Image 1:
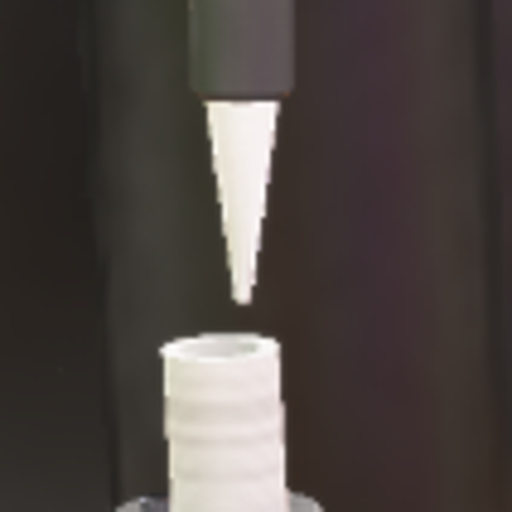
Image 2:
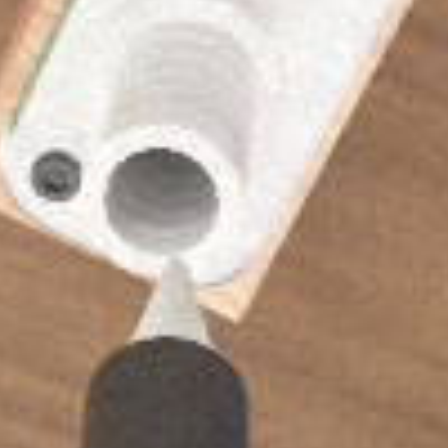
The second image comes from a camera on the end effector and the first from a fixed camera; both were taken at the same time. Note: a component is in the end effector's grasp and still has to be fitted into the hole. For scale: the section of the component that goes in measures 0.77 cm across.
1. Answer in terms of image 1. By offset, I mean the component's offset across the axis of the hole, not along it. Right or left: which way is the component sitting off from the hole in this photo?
right
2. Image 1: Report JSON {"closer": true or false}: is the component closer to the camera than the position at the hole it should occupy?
{"closer": true}
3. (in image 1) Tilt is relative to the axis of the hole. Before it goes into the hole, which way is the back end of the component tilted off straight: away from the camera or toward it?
The back end is tilted 2° away from the camera.
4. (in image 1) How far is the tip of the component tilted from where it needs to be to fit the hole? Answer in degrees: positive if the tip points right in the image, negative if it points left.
-3°
